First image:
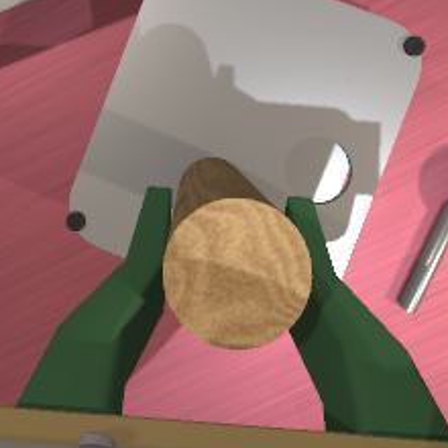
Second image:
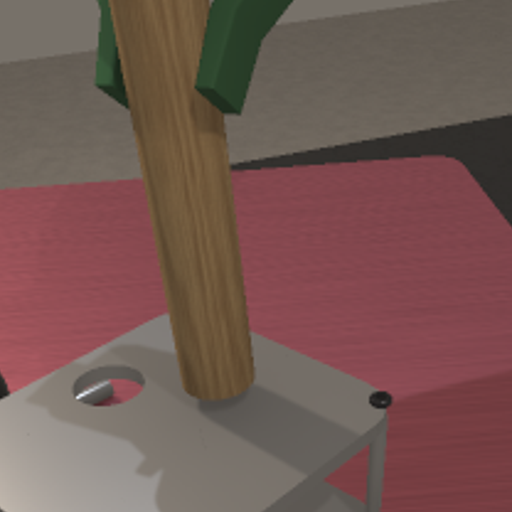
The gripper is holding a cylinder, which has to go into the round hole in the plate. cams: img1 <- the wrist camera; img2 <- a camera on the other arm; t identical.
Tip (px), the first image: [212, 190]
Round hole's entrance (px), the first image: [317, 170]
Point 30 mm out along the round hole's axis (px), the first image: [333, 182]
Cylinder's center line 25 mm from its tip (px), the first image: [214, 200]
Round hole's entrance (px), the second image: [108, 385]
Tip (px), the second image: [218, 378]
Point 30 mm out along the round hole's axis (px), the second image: [93, 298]
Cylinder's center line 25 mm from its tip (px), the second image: [206, 303]
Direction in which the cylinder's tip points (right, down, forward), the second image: [0.12, 0.75, 0.65]
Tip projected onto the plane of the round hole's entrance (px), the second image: [219, 394]
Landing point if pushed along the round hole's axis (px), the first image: [212, 188]

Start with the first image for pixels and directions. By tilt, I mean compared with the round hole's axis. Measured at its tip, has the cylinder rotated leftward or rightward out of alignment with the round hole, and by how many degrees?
Leftward, 3°

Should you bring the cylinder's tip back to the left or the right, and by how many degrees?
The right, 3°

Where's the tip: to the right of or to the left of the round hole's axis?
Left

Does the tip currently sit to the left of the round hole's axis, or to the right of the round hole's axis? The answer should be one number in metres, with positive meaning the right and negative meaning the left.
-0.0349

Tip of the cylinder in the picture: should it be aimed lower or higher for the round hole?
higher

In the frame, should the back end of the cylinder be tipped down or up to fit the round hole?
down

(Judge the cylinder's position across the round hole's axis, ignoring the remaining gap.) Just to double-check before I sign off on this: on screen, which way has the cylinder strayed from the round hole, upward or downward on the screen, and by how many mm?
Downward, 6.1 mm
